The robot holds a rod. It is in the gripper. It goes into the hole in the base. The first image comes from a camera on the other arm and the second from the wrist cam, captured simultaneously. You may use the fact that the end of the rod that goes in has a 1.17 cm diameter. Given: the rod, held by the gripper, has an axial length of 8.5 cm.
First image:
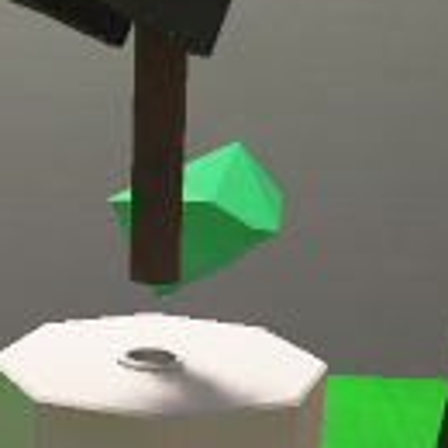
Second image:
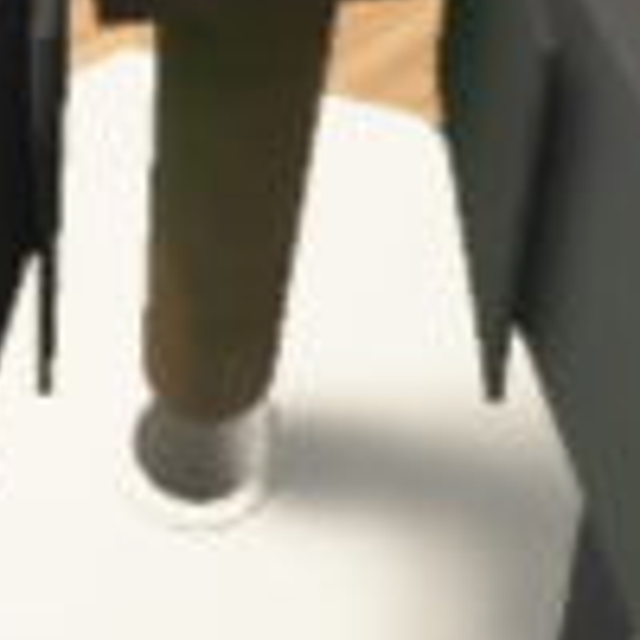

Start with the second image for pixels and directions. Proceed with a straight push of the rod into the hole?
Yes. It's lined up and straight, so push it straight in.
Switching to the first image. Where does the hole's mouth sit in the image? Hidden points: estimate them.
[151, 355]
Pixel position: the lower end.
[154, 278]
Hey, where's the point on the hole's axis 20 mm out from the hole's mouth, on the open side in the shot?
[154, 270]
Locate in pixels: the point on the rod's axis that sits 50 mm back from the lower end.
[161, 58]
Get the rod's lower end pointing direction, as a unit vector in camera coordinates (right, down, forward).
[-0.02, 0.92, 0.40]
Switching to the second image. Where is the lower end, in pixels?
[209, 360]
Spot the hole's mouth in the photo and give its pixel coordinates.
[199, 440]
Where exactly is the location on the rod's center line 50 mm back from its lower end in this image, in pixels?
[242, 55]
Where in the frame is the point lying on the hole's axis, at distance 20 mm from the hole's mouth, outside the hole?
[209, 351]
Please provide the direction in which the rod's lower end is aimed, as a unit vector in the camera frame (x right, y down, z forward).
[-0.08, 0.48, 0.87]
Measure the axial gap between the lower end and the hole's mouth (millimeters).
18 mm
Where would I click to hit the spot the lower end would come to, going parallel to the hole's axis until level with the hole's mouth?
[200, 440]
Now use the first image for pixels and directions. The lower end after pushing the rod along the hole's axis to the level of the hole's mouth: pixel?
[151, 355]
